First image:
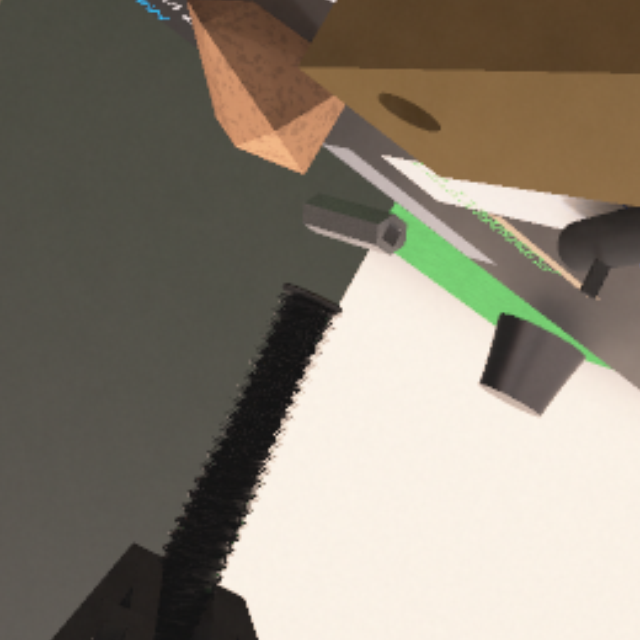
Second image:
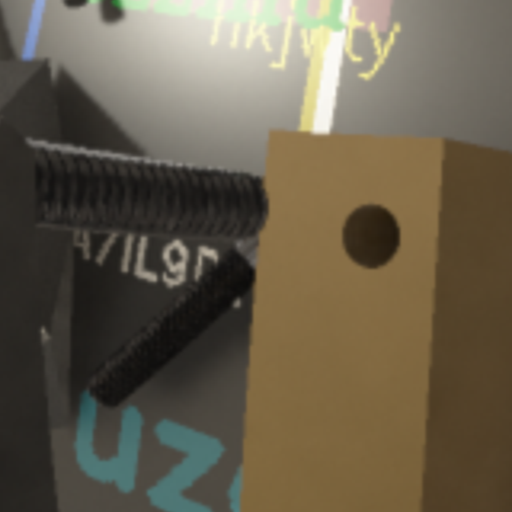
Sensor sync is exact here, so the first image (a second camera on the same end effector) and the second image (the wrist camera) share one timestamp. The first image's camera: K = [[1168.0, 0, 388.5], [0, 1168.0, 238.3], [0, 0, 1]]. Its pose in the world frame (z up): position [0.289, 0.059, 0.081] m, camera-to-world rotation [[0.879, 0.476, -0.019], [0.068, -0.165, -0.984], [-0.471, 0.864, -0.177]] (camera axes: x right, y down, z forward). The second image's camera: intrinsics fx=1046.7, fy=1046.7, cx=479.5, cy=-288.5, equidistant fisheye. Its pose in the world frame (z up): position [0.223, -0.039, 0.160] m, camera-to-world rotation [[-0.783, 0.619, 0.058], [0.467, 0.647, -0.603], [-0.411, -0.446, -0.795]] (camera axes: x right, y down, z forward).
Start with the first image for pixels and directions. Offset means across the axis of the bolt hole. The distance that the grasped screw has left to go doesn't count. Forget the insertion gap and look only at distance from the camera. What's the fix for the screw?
Move it toward the camera.
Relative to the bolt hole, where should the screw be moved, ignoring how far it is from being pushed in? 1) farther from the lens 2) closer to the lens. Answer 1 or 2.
2
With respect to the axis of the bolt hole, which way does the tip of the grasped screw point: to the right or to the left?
left
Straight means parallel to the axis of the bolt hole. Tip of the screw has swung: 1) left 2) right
1
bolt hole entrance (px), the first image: (408, 112)
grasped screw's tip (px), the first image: (313, 295)
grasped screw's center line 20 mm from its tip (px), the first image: (241, 454)
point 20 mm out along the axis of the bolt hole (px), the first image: (327, 259)
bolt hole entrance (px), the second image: (370, 236)
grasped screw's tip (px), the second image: (243, 206)
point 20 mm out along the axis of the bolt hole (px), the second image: (279, 230)
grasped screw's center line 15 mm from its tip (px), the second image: (142, 197)
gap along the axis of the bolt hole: 24.2 mm
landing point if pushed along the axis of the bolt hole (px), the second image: (357, 218)
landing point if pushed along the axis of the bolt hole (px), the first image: (410, 121)
